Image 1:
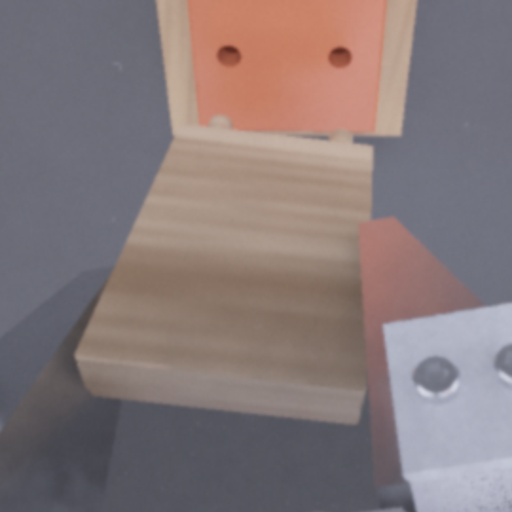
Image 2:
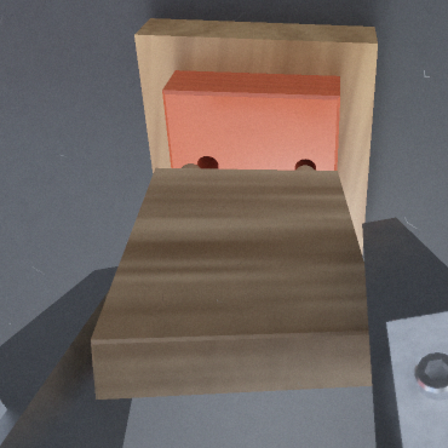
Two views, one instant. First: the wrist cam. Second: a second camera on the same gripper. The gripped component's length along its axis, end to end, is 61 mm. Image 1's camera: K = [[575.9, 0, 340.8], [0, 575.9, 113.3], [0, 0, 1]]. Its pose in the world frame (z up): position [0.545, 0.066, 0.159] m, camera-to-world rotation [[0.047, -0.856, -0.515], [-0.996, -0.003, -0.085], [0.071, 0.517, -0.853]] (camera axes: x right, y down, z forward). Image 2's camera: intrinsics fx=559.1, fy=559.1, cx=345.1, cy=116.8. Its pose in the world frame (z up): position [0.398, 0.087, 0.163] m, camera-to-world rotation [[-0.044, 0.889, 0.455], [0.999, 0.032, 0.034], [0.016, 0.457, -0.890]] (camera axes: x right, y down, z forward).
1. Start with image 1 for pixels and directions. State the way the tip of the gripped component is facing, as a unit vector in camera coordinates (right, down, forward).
[0.06, -0.60, 0.80]
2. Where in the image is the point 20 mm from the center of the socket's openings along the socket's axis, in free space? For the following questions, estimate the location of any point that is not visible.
[283, 97]
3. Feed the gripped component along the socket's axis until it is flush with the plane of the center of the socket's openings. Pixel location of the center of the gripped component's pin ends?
[282, 90]
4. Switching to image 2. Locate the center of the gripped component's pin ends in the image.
[248, 173]
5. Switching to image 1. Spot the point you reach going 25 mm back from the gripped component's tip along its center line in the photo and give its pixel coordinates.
[263, 209]
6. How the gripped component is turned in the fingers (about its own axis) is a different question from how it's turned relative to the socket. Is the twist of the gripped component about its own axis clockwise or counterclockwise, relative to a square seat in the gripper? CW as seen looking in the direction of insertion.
clockwise
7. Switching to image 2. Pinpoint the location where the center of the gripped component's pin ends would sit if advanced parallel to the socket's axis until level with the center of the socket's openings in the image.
[257, 137]
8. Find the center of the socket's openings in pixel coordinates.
[256, 166]
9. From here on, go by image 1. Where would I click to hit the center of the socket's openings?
[285, 57]
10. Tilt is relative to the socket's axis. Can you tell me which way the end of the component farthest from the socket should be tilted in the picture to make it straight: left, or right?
Right
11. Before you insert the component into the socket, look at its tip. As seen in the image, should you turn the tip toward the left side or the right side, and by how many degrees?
The left side, 7 degrees
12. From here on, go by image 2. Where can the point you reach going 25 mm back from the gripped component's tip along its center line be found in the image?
[247, 229]
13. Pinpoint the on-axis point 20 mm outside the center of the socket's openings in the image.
[246, 209]
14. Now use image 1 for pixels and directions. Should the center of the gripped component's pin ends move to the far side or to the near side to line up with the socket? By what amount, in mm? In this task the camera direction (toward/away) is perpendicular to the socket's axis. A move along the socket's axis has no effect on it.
near side, 9.5 mm
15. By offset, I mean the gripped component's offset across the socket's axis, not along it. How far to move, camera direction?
9.5 mm toward the camera.
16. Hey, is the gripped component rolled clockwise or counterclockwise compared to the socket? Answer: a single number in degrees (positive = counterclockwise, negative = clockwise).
-3
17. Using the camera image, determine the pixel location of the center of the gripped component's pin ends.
[281, 129]
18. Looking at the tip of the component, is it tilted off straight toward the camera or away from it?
Toward
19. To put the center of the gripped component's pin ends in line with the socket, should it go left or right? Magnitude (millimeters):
right, 0.3 mm
